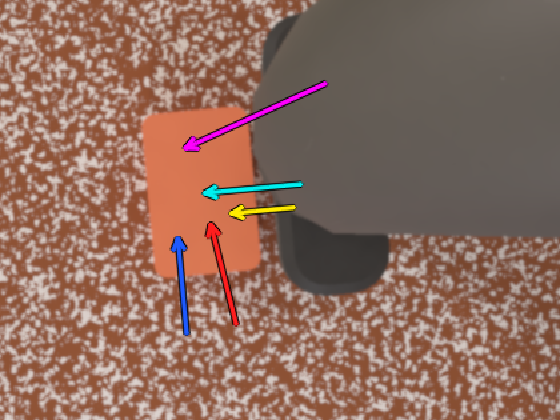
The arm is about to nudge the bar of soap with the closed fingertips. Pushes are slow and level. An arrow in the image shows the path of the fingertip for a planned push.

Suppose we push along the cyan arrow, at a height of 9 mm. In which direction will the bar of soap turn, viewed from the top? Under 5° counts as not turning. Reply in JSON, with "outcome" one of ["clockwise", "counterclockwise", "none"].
{"outcome": "none"}
